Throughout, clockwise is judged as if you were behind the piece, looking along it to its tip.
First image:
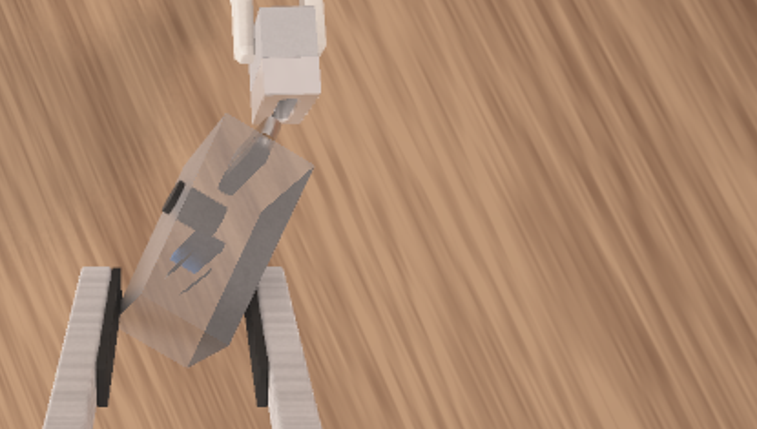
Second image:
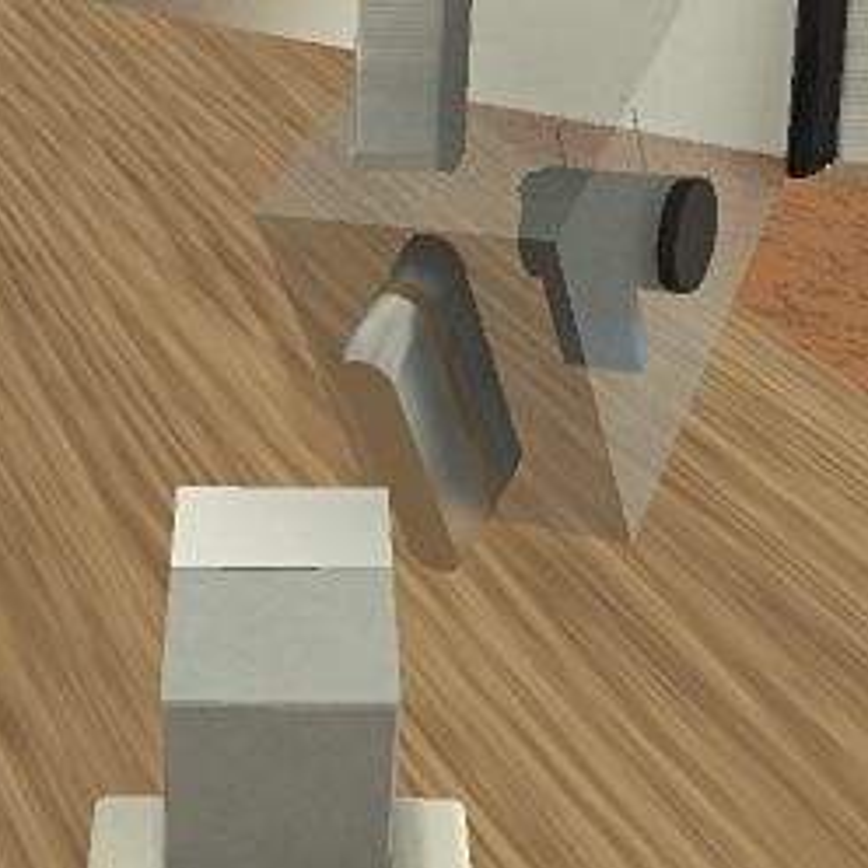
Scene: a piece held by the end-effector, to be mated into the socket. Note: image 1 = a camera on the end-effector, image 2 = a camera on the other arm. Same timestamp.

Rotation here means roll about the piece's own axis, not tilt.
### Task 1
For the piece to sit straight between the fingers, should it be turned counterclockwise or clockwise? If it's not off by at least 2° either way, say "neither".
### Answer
counterclockwise
